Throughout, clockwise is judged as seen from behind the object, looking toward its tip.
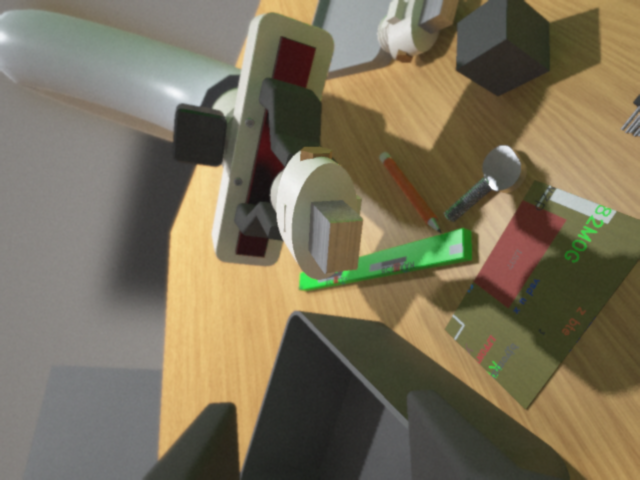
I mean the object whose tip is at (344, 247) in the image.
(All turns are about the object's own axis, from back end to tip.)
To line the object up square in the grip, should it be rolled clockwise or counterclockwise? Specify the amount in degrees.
12.5° counterclockwise

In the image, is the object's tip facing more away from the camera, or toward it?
Toward

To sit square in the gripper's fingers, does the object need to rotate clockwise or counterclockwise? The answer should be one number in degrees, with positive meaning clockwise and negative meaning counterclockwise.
-12.5
